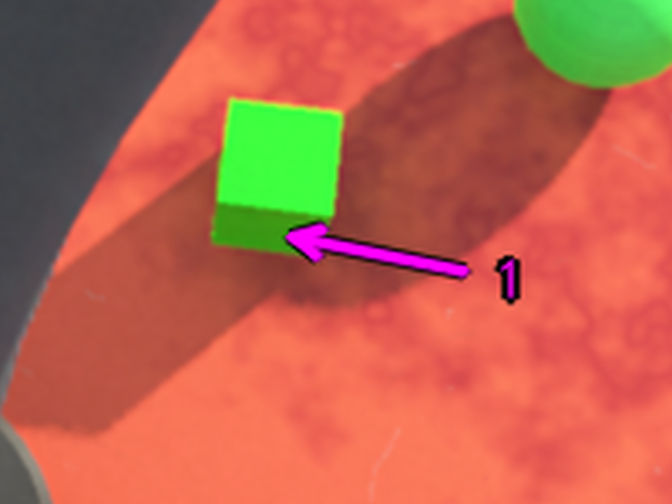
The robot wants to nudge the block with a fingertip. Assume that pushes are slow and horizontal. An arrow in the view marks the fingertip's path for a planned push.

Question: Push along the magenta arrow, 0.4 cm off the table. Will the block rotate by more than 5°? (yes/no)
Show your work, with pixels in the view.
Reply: The push goes from (463, 271) to (293, 237).
In the view, it goes mostly left.
The center of mass is at (275, 179). Projected to the push's height, it's at (271, 195).
The push's line passes below the center of mass.
Pushing left, below the center of mass, turns it clockwise.
Answer: yes
